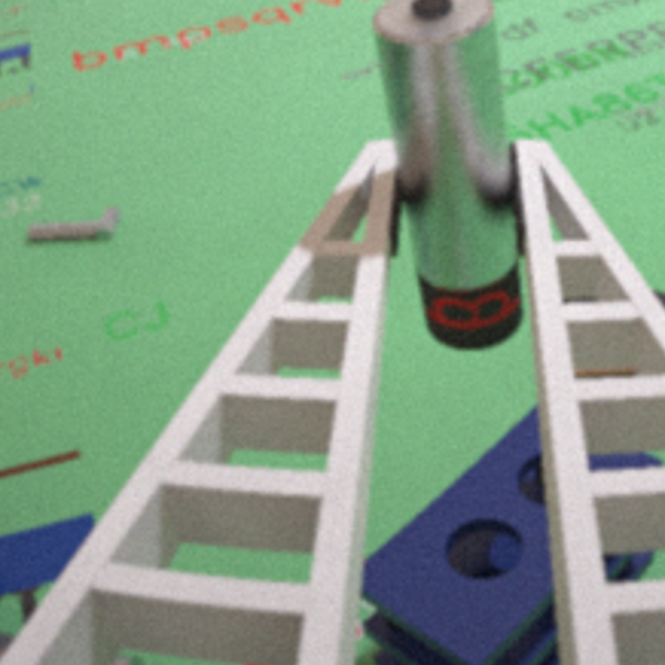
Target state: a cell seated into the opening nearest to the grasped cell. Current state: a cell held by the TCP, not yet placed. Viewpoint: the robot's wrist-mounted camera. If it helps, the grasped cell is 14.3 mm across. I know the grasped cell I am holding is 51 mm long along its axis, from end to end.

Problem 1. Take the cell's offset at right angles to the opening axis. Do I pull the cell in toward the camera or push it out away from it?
Push it out away from the camera, 5 mm.

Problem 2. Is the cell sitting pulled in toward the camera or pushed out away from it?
Pulled in toward the camera, 5 mm.

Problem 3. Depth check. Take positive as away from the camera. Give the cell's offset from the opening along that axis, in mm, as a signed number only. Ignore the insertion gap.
-5

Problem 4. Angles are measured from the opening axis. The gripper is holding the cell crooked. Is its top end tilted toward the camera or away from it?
toward

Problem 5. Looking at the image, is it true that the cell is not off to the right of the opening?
No

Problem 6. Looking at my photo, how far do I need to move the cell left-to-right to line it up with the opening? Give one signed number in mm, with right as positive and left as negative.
-3 mm

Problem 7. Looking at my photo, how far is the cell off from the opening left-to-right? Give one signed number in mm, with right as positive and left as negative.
+3 mm
